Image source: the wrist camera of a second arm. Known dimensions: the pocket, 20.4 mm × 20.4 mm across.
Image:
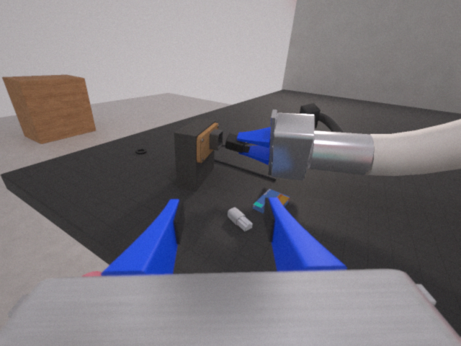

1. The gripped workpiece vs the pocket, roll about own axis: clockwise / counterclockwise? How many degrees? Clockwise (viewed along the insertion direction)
Unclear from this view: probably between 11° counterclockwise and 48° counterclockwise. I'd look again from closer, or from another side.
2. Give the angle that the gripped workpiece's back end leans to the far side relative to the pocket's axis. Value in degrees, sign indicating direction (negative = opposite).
3
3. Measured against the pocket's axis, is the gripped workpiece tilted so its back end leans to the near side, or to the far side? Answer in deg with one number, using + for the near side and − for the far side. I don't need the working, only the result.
-3
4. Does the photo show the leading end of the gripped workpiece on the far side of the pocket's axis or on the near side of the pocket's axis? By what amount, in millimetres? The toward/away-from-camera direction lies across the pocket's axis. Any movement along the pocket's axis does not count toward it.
Unclear from this view: somewhere between 8 mm to the near side and 17 mm to the far side. I'd look again from closer, or from another side.
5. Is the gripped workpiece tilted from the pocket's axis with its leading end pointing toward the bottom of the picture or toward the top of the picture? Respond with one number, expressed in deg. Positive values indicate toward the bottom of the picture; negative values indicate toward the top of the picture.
-7
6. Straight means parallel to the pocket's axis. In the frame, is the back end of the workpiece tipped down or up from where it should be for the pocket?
down
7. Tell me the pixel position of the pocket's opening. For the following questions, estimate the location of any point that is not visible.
(220, 140)
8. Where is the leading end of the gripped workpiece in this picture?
(227, 140)
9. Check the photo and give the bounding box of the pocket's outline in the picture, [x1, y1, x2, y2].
[218, 132, 222, 148]
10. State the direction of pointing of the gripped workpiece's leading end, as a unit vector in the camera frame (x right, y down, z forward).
[-0.95, -0.29, 0.14]
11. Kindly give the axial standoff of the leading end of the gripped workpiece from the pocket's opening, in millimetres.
10
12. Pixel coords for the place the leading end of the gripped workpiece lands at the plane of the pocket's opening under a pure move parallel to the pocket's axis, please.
(220, 139)
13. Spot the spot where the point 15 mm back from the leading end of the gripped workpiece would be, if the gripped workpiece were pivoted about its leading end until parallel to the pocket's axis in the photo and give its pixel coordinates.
(236, 142)
